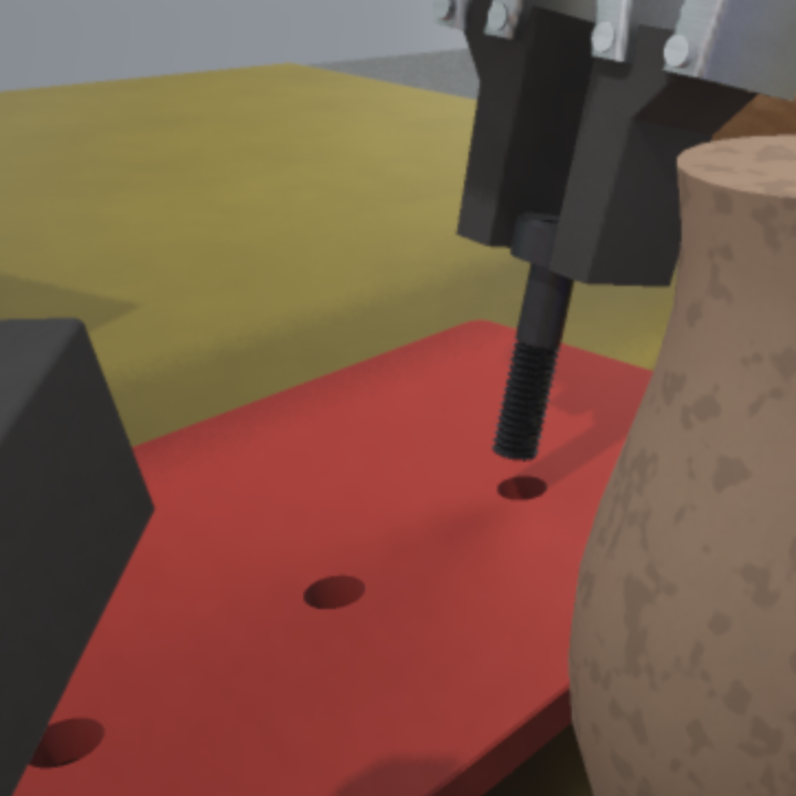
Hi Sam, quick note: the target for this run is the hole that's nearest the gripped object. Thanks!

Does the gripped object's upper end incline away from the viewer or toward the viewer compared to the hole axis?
away

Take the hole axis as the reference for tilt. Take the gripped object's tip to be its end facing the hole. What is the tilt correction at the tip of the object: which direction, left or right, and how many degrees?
Right, 12°

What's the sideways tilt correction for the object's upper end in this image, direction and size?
Left, 12°
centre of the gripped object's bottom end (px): [514, 453]
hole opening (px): [522, 487]
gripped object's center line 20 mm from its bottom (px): [538, 339]
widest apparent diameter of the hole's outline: 51 px
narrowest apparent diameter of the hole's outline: 24 px
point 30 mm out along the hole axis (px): [519, 324]
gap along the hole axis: 7.8 mm
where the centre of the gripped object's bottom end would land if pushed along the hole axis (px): [514, 495]
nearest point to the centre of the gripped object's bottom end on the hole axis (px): [521, 446]
